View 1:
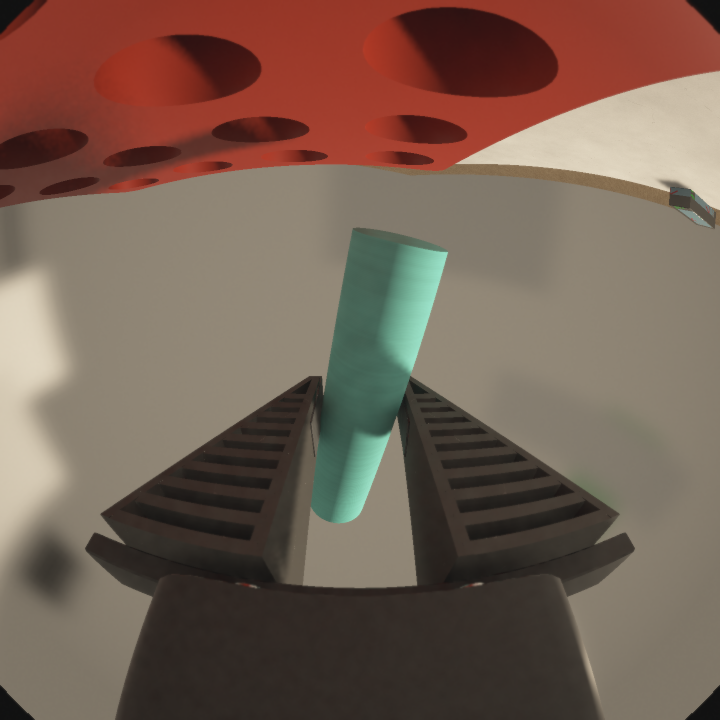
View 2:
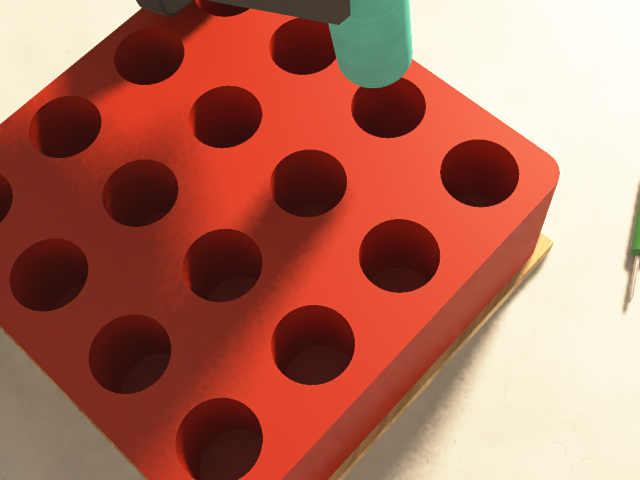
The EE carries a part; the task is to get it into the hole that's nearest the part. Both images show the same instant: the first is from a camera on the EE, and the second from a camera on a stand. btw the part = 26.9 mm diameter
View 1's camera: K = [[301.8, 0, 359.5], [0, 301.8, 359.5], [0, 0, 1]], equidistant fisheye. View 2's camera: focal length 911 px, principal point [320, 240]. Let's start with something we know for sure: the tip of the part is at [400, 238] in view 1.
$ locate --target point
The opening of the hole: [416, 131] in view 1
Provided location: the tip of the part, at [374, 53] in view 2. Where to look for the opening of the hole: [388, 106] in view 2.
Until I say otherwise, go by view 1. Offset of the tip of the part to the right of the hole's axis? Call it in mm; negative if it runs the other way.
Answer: -2.5
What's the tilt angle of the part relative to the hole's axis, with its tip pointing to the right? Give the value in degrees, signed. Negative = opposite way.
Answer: 9
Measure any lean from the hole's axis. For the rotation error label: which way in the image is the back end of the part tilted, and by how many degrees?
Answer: Left, 9°
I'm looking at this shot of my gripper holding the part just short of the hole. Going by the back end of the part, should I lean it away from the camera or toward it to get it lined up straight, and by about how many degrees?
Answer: Toward the camera, 2°
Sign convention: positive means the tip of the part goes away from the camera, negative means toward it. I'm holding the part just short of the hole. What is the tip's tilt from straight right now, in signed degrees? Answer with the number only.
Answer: -2
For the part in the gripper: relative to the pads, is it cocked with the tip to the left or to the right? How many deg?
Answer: Right, 11°
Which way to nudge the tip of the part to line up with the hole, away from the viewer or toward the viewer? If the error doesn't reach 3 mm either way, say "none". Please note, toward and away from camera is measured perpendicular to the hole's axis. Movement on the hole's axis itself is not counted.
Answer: Away
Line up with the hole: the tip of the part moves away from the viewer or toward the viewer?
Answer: Away
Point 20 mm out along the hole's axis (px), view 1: [412, 196]
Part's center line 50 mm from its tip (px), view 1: [365, 386]
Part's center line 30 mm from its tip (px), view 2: [367, 7]
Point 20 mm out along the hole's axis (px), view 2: [388, 75]
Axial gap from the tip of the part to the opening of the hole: 32.5 mm
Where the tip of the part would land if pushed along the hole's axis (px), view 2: [375, 105]
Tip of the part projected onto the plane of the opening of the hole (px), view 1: [407, 126]
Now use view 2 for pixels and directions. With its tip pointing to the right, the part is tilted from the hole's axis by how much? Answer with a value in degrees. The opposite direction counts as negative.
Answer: 4
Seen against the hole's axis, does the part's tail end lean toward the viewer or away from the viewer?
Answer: Toward
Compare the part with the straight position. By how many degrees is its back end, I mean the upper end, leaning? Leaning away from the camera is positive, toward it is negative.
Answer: -8°
